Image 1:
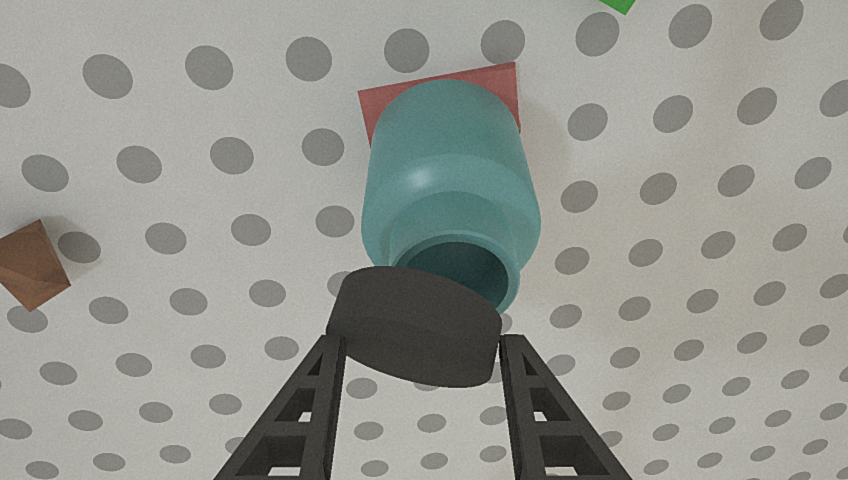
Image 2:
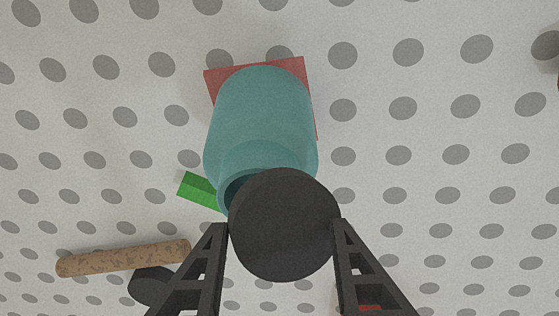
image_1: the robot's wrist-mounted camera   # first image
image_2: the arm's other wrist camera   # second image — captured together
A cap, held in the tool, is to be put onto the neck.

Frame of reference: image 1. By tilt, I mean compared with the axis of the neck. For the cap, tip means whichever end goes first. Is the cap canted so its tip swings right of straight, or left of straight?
Right

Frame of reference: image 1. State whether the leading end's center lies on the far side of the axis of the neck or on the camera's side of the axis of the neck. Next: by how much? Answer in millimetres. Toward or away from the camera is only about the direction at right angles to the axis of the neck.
1.2 mm to the camera's side

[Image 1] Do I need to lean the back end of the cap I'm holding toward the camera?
Yes.

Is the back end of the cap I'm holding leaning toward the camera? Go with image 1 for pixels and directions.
No.

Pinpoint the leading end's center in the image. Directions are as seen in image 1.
(421, 307)

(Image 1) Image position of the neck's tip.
(454, 285)

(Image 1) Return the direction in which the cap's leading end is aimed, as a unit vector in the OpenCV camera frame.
[0.25, -0.84, 0.48]

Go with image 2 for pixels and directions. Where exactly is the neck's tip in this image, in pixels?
(258, 200)

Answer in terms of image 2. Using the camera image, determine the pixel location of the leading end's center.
(280, 218)

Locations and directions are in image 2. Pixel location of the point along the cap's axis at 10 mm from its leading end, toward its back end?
(287, 229)

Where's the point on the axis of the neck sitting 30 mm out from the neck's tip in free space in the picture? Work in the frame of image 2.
(254, 269)

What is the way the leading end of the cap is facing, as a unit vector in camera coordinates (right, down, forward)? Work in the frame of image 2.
[-0.23, -0.21, 0.95]

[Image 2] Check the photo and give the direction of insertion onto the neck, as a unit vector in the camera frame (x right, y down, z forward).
[0.00, -0.60, 0.80]

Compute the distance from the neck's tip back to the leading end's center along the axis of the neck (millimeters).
8.2

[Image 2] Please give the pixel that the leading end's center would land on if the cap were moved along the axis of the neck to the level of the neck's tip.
(280, 201)

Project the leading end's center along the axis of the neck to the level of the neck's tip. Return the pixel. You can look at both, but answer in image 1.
(421, 282)
